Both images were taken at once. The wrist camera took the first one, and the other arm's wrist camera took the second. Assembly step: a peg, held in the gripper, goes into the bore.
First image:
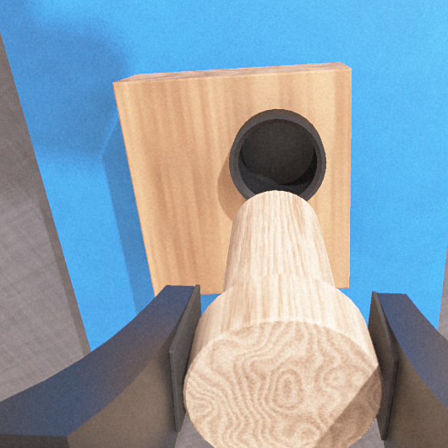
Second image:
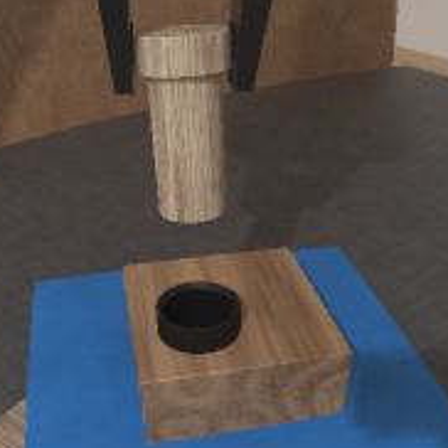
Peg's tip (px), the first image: [275, 232]
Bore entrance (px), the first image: [277, 164]
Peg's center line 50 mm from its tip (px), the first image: [280, 337]
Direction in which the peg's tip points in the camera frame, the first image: [-0.03, -0.48, 0.87]
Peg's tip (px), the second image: [193, 208]
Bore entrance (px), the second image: [198, 304]
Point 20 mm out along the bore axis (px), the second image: [196, 261]
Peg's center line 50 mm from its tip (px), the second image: [184, 79]
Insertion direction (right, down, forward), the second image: [0.02, 0.81, 0.58]
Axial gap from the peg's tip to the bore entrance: 37.5 mm
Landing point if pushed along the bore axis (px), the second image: [195, 290]
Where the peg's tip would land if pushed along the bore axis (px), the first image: [276, 193]

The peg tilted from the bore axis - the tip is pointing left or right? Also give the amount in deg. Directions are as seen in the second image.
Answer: Right, 2°

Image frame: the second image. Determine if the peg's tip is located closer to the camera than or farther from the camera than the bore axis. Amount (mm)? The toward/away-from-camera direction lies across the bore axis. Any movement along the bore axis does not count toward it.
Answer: Farther, 10.2 mm

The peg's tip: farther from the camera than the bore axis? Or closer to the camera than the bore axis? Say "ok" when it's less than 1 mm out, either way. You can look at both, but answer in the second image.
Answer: Farther

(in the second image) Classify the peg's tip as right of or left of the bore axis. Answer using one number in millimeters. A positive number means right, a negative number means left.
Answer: -0.7

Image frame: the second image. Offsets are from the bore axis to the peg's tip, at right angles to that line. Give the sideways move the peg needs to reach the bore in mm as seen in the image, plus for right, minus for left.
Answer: +0.7 mm

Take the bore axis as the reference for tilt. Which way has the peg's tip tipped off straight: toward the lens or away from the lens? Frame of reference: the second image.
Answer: Toward the lens, by 2°.
